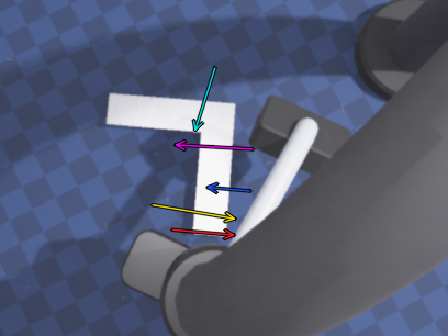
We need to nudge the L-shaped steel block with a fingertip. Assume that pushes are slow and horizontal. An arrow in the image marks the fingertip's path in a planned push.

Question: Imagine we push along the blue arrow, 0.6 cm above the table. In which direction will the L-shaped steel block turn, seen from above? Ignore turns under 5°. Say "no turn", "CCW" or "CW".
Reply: CW
